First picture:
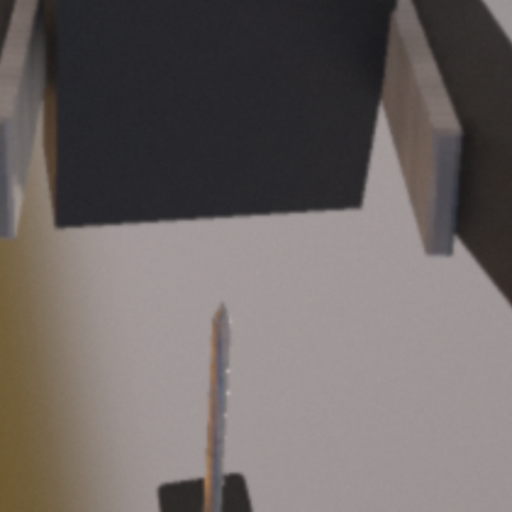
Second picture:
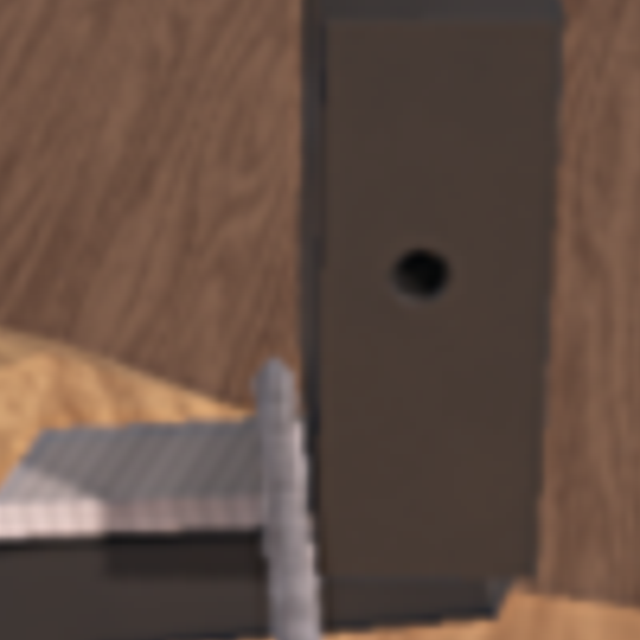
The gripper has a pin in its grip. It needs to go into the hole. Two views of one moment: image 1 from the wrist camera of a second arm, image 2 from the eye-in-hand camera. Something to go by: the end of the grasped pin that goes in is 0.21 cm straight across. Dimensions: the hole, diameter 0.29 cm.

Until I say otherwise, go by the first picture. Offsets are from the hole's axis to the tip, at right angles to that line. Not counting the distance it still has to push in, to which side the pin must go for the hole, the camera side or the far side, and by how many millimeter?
To the far side, 7.9 mm.
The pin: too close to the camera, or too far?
Too close
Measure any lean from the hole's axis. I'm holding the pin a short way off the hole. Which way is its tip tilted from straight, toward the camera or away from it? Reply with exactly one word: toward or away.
toward
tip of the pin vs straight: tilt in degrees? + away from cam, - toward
-2°
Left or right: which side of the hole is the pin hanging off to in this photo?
right
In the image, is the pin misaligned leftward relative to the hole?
No
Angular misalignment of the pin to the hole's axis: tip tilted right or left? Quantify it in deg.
2° left
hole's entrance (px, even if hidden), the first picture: (216, 181)
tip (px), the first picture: (222, 303)
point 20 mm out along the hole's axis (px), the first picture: (205, 304)
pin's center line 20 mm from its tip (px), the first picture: (217, 415)
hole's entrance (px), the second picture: (419, 276)
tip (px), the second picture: (272, 359)
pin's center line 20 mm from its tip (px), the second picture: (286, 518)
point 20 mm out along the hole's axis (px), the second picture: (440, 436)
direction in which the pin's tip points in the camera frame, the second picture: [0.09, -0.40, 0.91]
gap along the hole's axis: 1.02 cm
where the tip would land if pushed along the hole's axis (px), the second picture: (268, 281)
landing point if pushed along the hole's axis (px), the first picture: (229, 237)
